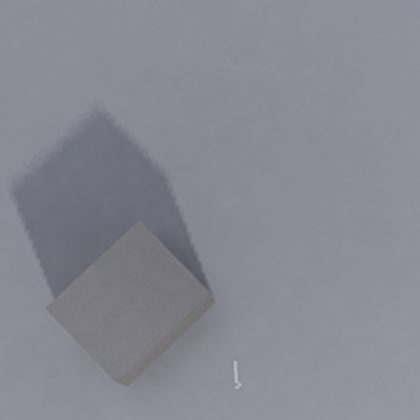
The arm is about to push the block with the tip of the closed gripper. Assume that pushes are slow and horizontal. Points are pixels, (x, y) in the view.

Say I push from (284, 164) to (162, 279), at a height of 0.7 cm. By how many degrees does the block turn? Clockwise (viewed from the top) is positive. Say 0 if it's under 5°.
0
